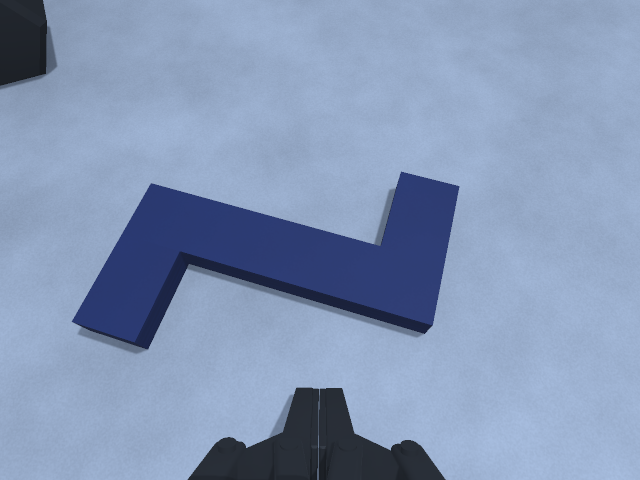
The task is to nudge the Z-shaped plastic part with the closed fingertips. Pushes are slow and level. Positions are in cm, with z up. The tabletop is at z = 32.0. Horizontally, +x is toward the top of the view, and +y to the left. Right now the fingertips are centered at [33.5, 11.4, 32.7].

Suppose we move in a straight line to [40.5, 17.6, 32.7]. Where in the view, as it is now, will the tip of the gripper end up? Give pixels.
[165, 216]

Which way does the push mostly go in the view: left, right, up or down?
up

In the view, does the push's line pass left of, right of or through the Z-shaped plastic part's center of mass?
Left of it

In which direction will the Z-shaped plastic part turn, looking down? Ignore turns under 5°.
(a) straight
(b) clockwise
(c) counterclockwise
b

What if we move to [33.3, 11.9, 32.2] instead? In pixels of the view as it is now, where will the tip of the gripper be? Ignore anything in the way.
[305, 410]

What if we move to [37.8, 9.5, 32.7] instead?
[369, 281]
